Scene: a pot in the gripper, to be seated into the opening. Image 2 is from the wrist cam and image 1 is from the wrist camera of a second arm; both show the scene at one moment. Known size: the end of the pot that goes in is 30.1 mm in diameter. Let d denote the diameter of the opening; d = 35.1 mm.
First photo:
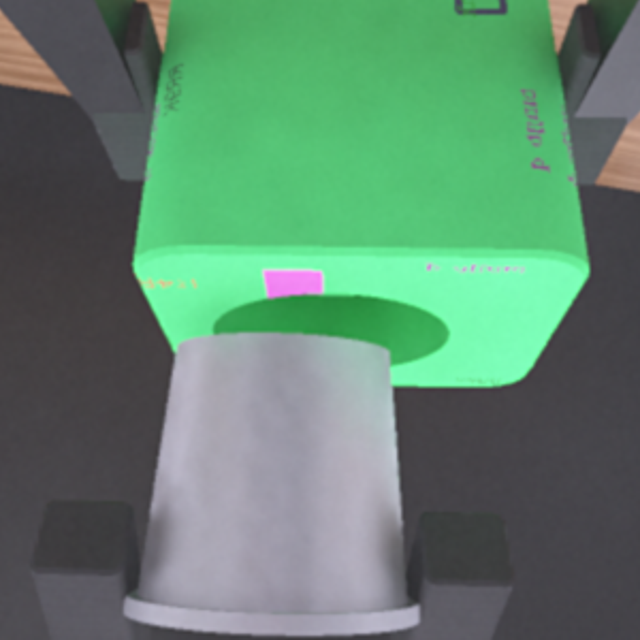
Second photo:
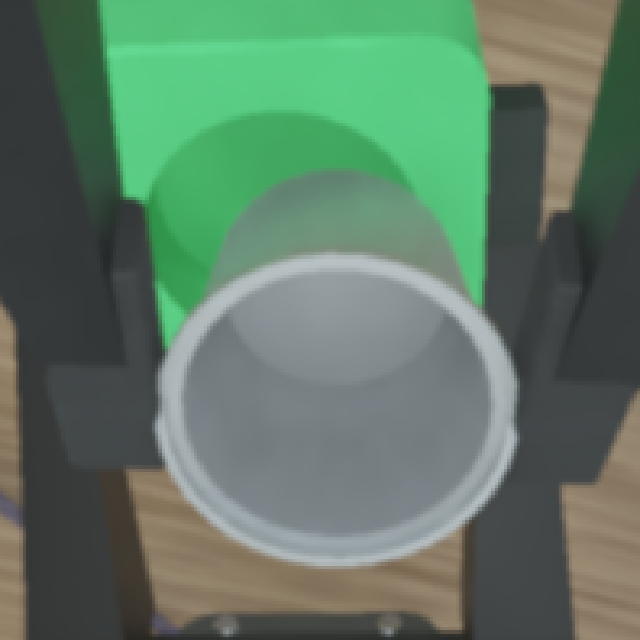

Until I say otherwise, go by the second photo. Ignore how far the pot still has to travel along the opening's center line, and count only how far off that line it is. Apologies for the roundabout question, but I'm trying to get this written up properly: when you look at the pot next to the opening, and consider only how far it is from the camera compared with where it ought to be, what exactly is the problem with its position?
It's too far from the camera

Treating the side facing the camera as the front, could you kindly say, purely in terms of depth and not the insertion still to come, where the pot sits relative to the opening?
Behind it

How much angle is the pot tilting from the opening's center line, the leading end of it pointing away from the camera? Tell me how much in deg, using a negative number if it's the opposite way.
+9

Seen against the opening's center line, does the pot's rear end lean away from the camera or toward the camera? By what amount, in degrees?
Toward, 9°

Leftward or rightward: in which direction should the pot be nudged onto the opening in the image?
Leftward

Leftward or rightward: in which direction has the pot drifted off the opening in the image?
Rightward
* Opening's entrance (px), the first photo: [330, 336]
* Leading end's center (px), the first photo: [283, 351]
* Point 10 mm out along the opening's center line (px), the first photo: [329, 404]
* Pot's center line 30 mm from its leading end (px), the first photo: [273, 588]
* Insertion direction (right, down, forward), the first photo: [0.02, -0.85, 0.53]
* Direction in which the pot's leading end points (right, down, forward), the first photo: [0.03, -0.92, 0.39]
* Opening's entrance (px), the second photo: [282, 237]
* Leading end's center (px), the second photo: [336, 283]
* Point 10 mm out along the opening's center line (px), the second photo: [279, 283]
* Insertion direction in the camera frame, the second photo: [0.04, -0.61, 0.79]
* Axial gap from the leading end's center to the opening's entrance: 0.38 cm
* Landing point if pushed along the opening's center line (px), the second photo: [336, 266]
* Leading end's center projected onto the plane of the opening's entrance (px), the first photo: [284, 325]
